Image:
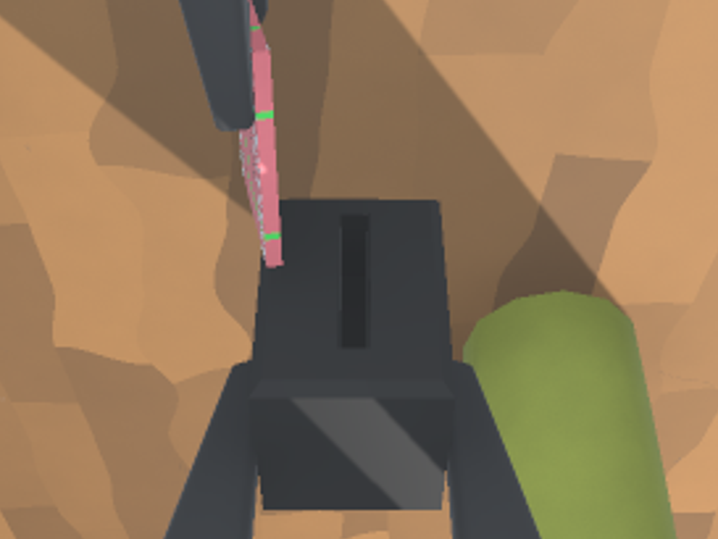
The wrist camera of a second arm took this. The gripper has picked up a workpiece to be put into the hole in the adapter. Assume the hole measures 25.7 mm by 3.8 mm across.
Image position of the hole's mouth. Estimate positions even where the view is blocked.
(354, 276)
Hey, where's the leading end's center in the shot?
(261, 216)
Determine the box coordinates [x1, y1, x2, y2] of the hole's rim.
[338, 213, 368, 347]
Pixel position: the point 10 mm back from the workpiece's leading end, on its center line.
(256, 157)
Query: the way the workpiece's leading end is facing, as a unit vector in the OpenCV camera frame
[0.00, 0.68, 0.73]
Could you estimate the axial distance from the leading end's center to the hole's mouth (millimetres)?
1.3
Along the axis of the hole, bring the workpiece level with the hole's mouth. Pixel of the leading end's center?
(261, 223)
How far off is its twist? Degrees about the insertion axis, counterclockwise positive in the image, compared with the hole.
+13
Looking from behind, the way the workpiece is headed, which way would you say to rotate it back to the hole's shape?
Clockwise.
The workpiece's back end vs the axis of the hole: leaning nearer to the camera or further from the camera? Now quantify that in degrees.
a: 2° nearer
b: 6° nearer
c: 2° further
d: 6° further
d
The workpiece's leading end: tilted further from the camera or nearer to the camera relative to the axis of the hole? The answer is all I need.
nearer
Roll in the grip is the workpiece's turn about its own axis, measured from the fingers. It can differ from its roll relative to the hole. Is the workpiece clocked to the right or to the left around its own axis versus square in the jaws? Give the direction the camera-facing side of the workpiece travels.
right
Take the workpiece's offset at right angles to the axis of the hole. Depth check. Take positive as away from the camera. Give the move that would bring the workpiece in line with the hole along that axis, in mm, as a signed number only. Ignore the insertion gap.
-11.7
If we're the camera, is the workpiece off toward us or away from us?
away from us
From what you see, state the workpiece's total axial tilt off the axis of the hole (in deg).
6
